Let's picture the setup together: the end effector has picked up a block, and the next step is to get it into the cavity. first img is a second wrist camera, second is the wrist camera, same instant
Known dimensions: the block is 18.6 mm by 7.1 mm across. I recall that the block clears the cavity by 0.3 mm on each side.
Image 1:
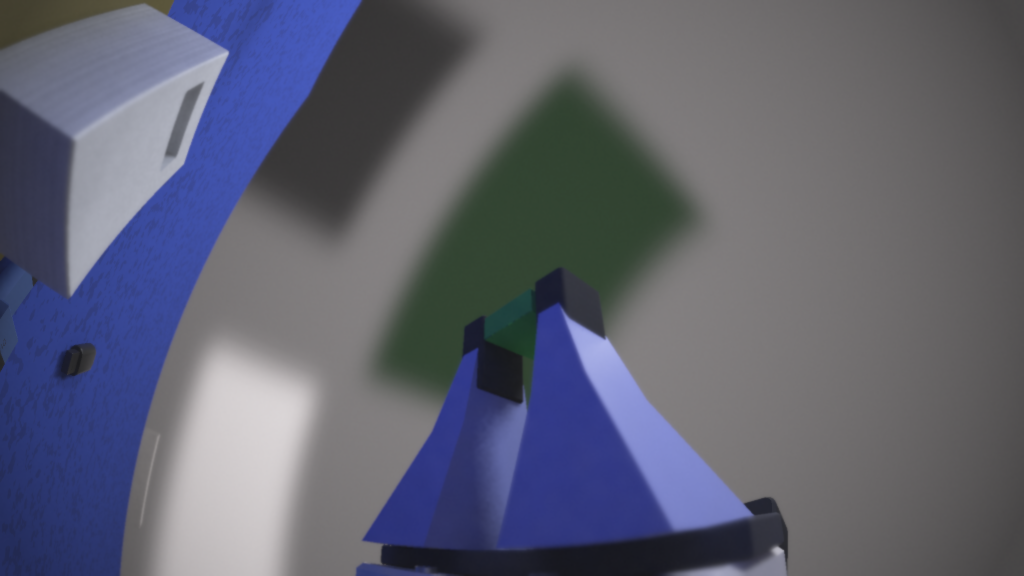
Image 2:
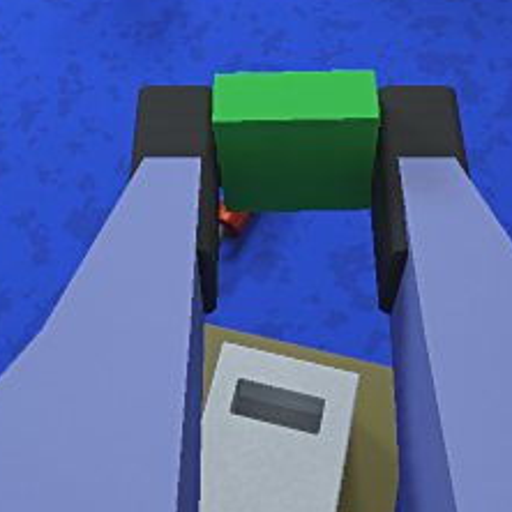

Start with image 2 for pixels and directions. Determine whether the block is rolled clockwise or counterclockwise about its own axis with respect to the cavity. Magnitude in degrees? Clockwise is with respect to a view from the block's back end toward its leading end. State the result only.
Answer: counterclockwise, 14°
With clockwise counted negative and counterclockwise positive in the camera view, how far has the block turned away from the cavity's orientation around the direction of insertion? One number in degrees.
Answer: +14°
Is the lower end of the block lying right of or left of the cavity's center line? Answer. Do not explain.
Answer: right
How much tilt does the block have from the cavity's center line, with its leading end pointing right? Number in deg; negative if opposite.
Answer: 2
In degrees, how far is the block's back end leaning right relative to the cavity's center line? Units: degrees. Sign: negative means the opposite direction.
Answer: -2
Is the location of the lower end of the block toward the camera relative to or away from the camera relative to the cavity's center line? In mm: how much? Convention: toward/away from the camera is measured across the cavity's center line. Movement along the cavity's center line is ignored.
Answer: toward, 0.2 mm
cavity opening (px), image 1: (180, 126)
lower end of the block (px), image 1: (506, 314)
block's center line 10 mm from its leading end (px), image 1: (533, 328)
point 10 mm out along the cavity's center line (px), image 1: (217, 148)
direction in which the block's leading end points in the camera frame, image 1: [-0.75, -0.40, -0.53]
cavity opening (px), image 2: (277, 405)
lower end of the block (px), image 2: (296, 188)
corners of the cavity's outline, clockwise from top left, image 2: (237, 377), (326, 398), (318, 435), (228, 413)
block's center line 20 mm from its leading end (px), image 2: (295, 96)
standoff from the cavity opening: 89.0 mm
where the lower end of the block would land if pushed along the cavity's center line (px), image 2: (282, 407)
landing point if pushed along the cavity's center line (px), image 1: (178, 131)
